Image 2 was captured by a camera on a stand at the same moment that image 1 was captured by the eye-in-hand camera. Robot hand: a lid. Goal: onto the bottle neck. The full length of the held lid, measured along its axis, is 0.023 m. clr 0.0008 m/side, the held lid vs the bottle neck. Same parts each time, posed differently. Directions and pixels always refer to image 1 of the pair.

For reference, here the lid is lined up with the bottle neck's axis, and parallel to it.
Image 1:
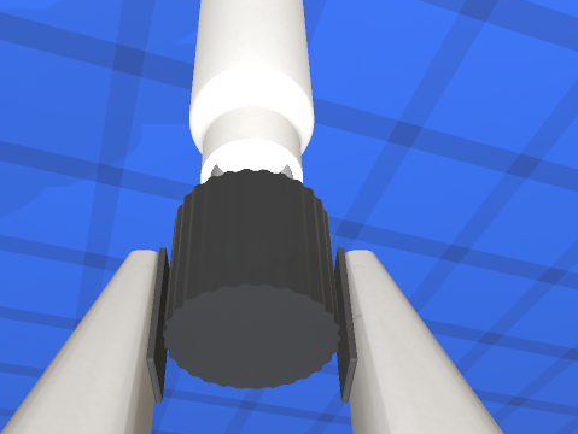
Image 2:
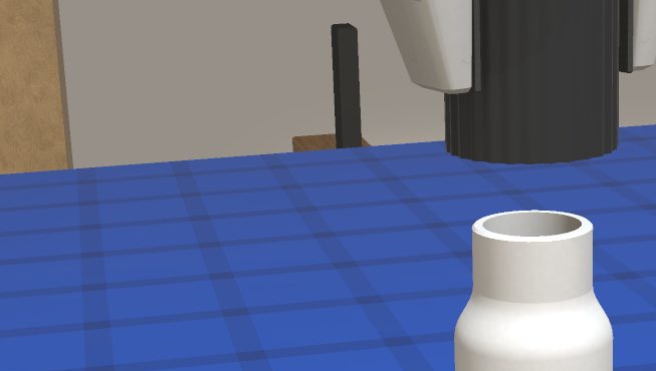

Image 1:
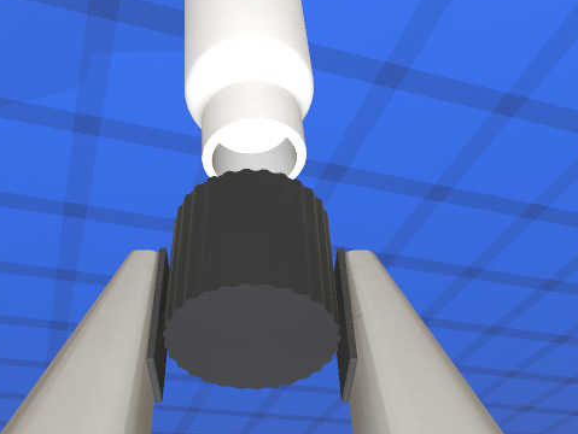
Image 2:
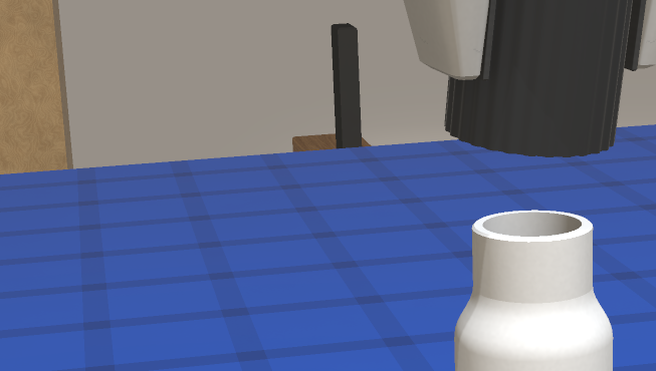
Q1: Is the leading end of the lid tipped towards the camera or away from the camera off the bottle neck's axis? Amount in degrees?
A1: away, 7°
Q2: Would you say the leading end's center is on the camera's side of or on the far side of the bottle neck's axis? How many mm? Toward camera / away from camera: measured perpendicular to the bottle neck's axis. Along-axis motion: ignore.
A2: far side, 2.1 mm
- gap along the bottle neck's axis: 13.1 mm

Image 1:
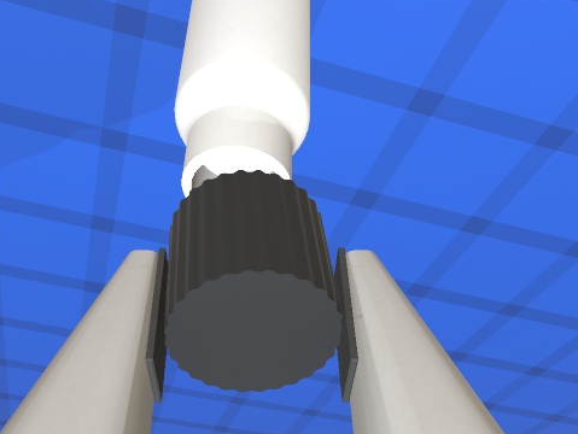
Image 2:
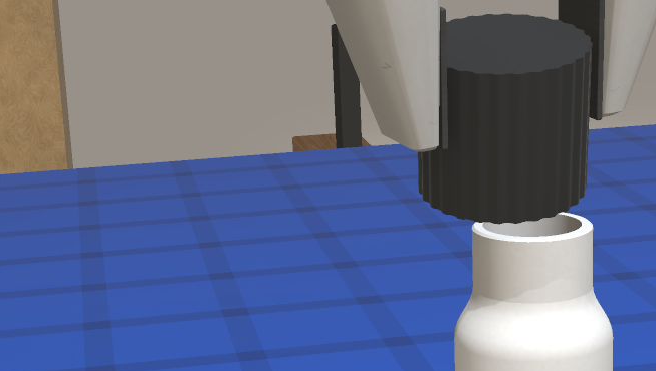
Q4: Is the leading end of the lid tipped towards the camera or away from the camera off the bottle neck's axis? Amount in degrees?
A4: away, 12°
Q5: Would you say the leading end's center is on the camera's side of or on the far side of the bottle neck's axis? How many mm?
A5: far side, 5.1 mm
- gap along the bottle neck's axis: 5.1 mm
